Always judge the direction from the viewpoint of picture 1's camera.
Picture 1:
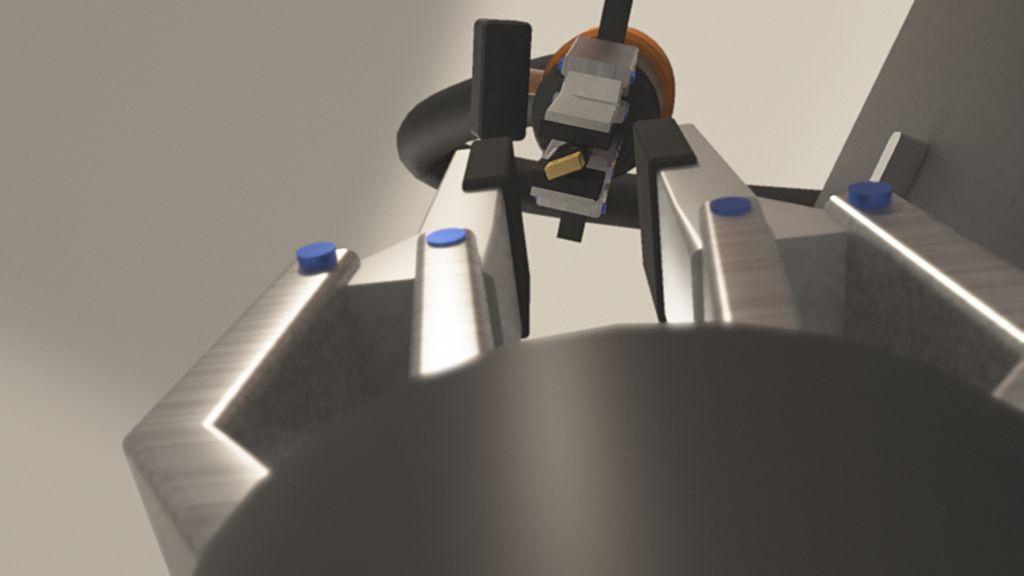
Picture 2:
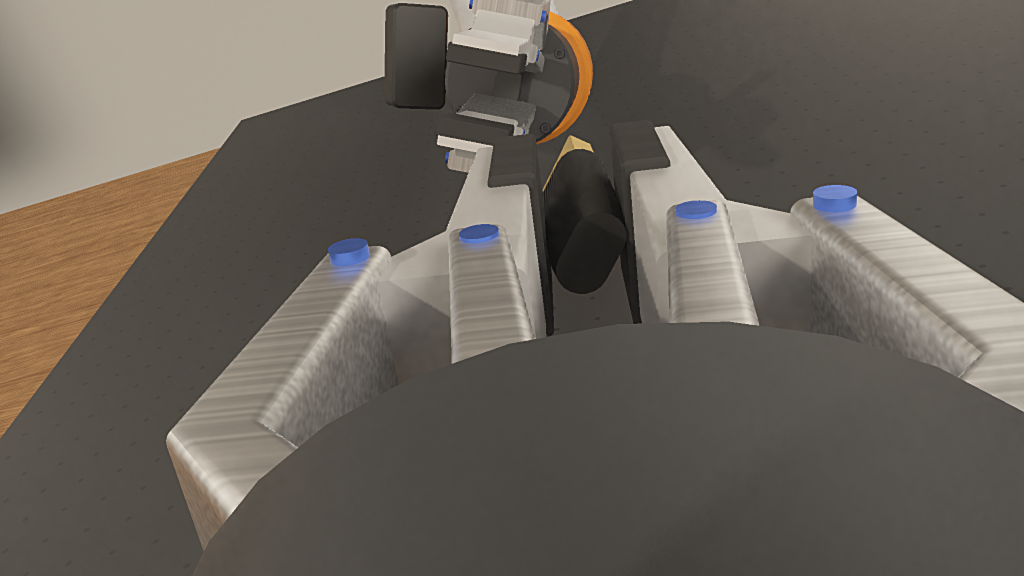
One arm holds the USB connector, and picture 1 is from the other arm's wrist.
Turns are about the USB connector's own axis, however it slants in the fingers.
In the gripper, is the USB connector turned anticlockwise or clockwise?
Anticlockwise
